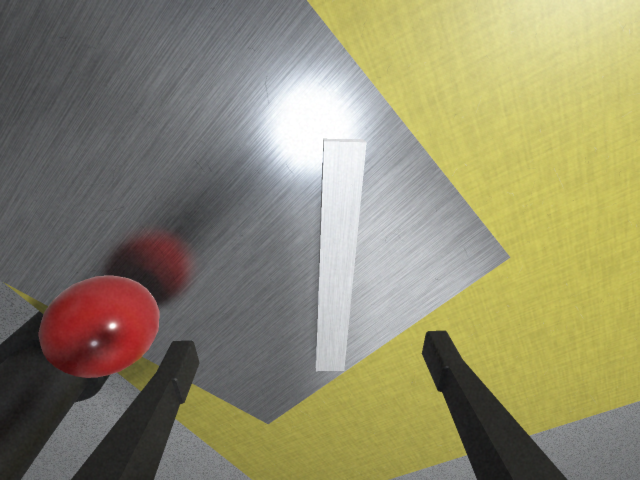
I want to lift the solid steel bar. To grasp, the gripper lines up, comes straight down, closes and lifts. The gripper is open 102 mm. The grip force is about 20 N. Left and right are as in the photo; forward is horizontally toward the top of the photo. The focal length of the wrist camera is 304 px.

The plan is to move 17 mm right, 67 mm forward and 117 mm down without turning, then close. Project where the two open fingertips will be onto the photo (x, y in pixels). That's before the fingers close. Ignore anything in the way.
[257, 148] and [404, 145]

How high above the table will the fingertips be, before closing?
3 mm

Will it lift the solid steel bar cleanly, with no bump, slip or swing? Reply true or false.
false
